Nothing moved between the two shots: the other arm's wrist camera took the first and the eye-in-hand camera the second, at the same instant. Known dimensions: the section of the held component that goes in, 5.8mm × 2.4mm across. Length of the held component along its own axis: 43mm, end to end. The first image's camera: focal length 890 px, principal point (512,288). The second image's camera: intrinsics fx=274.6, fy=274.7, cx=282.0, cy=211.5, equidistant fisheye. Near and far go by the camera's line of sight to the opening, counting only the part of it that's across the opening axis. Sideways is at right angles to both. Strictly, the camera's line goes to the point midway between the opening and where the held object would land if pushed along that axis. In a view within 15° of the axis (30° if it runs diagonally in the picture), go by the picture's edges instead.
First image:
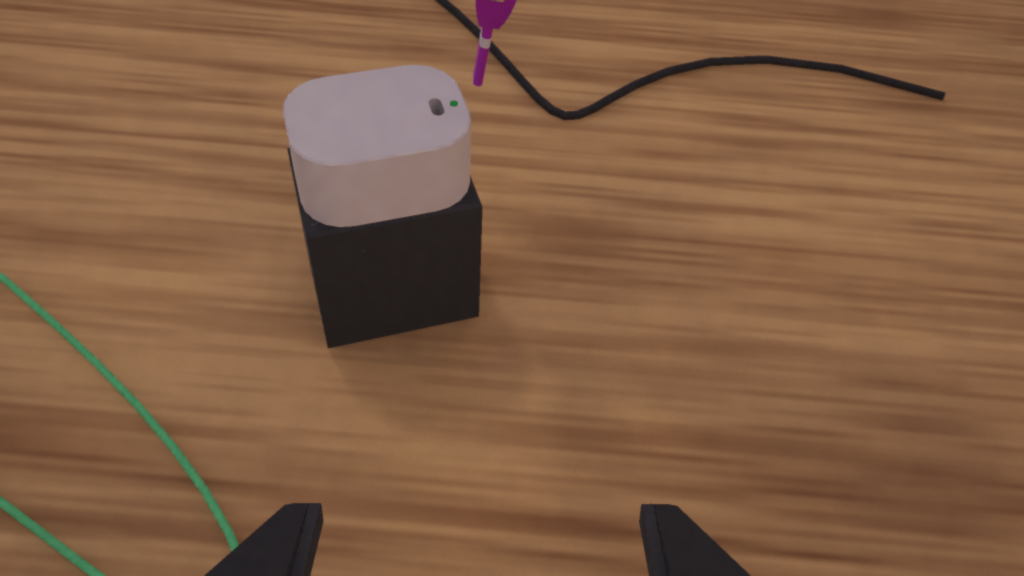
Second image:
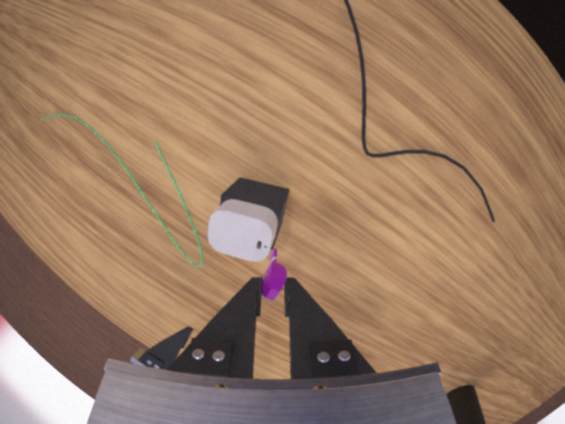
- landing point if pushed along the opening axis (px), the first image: (477,96)
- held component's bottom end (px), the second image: (273,251)
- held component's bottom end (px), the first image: (477,80)
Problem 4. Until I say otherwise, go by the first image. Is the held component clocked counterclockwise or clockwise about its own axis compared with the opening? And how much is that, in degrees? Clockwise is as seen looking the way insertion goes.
16° clockwise
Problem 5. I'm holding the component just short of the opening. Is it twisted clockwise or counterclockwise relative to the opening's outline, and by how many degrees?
Clockwise, 16 degrees.
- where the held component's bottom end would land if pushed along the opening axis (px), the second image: (275,247)
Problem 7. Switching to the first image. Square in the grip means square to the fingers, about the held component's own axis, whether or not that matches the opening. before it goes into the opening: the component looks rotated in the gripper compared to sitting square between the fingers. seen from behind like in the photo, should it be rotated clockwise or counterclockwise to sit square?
counterclockwise
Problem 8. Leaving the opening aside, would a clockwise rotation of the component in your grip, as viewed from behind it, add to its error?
Yes
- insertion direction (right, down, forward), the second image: [0.15, -0.39, 0.91]
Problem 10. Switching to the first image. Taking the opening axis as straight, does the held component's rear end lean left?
no
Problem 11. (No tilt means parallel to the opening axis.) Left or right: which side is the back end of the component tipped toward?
Right
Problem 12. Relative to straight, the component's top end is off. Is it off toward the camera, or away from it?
away
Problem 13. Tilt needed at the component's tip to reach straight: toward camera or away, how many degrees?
Away, 4°
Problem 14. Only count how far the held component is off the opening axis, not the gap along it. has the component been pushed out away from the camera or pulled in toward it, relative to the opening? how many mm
pushed out away from the camera, 4 mm
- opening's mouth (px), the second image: (259,245)
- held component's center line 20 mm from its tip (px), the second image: (273,269)
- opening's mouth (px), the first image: (436,106)
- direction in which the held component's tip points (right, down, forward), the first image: [-0.18, 0.68, 0.71]
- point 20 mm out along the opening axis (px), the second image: (251,261)
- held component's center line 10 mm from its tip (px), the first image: (484,44)
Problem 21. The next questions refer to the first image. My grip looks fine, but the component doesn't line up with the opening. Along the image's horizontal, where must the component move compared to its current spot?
To the left of it.
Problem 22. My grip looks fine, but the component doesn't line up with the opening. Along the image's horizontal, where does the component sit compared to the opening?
To the right of it.
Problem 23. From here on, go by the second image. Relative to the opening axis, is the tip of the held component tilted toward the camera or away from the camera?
away
